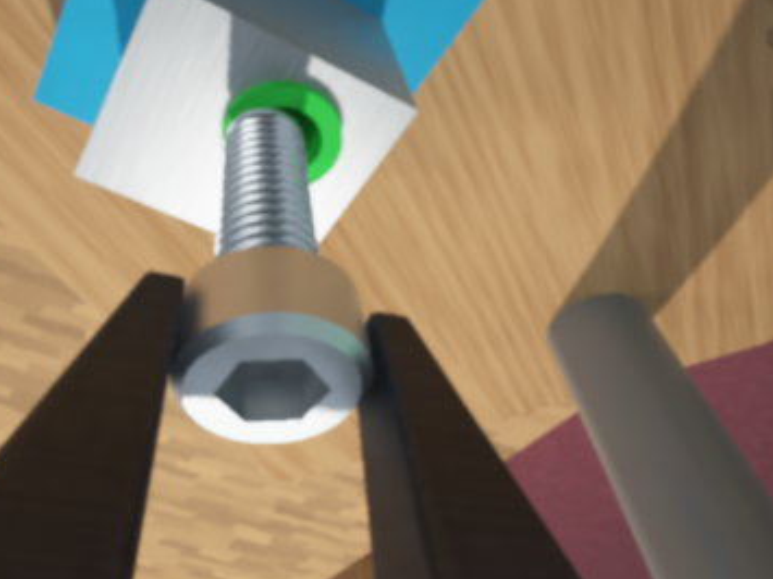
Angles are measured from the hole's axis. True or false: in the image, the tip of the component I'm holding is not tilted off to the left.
False
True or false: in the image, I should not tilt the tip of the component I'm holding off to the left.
True
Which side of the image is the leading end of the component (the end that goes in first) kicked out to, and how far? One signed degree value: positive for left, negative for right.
2°
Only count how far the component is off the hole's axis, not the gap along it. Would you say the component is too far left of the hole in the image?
Yes
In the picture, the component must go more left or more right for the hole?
More right
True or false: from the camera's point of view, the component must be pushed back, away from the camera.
True
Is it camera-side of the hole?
Yes.
